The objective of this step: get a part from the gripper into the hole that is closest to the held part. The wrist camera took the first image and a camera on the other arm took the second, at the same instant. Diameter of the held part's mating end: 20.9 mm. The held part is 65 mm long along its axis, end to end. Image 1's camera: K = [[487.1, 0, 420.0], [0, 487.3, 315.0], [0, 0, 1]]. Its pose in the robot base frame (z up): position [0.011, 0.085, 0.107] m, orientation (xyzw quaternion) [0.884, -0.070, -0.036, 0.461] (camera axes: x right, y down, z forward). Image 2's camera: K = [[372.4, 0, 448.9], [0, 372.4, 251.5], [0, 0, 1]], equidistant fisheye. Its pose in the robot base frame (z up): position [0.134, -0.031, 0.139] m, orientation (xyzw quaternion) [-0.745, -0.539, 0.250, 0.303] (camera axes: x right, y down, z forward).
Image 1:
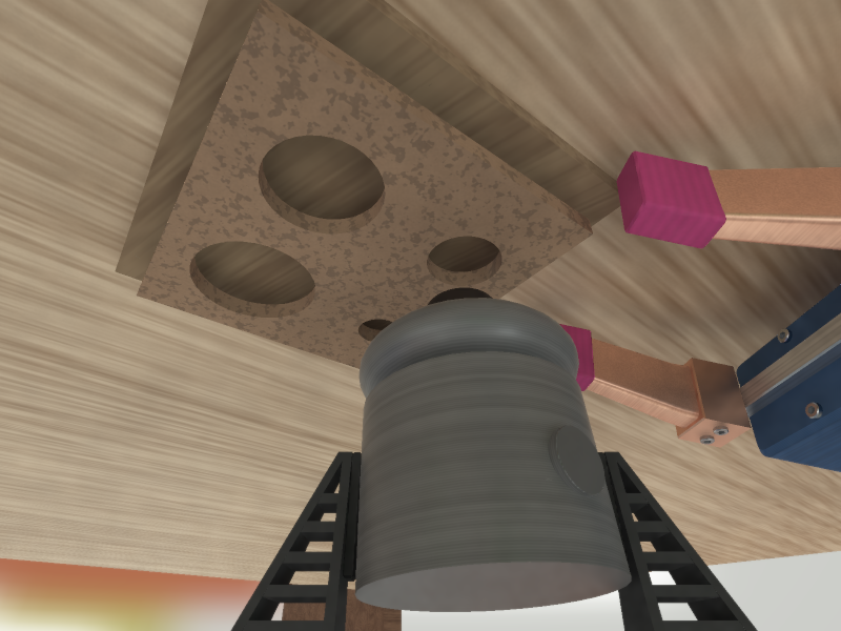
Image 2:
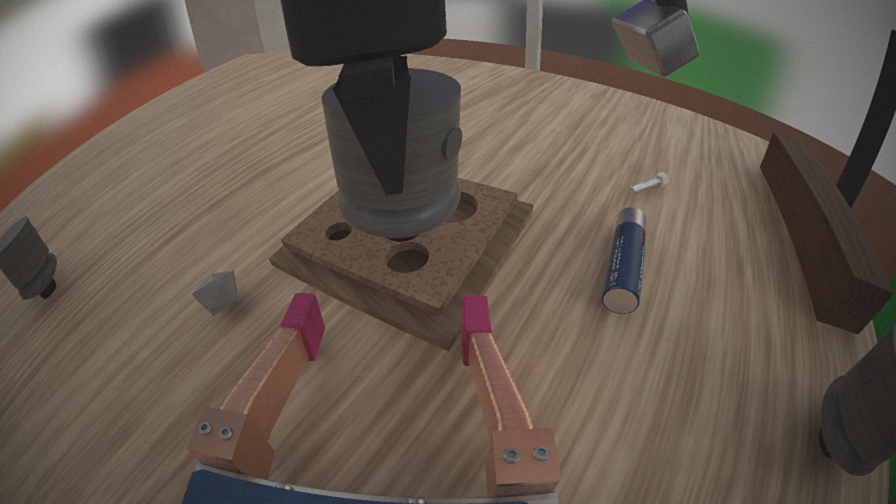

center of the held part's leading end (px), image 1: (460, 310)
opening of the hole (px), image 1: (464, 262)
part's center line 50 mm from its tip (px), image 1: (481, 506)
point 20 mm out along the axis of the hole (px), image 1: (468, 321)
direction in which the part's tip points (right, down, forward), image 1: [-0.03, -0.78, 0.62]
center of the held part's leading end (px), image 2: (401, 227)
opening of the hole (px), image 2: (406, 256)
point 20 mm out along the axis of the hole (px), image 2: (401, 224)
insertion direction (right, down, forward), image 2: [0.05, 0.72, 0.69]
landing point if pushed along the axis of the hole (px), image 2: (406, 254)
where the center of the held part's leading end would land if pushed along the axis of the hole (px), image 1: (457, 263)
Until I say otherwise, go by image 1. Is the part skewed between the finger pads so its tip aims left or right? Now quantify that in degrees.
left, 2°
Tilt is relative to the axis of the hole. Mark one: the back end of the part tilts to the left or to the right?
right
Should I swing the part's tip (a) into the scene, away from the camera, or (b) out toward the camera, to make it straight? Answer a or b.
b
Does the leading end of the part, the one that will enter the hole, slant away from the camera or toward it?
away
